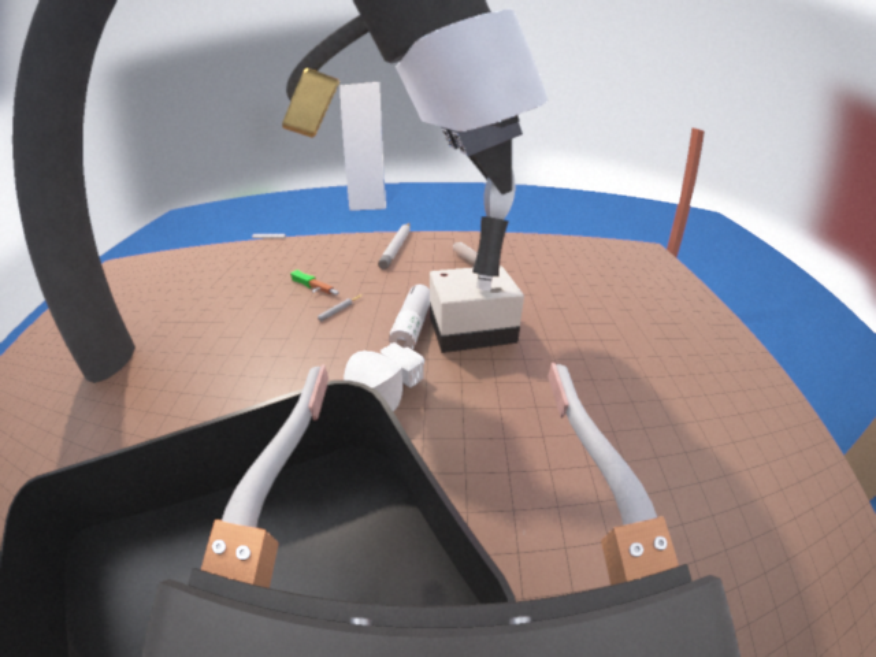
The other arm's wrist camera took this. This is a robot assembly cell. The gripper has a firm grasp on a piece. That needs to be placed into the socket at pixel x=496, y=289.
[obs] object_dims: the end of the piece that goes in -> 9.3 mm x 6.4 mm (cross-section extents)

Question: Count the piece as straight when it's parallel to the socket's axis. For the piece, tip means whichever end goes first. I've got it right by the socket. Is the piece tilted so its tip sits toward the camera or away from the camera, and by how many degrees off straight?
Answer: Tip toward the camera, 20°
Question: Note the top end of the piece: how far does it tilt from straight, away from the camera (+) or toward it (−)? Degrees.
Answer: 20°
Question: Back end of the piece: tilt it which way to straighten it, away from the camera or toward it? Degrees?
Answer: Toward the camera, 20°
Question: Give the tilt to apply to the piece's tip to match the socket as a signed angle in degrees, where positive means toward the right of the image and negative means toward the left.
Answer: +6°
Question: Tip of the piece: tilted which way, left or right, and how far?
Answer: 6° to the left
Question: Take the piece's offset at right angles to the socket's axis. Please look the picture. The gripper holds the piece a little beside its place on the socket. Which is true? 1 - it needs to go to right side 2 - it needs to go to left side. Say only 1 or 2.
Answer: 1
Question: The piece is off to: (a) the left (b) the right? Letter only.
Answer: a
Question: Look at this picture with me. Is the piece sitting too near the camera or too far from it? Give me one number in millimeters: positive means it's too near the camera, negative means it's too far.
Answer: +5.0 mm
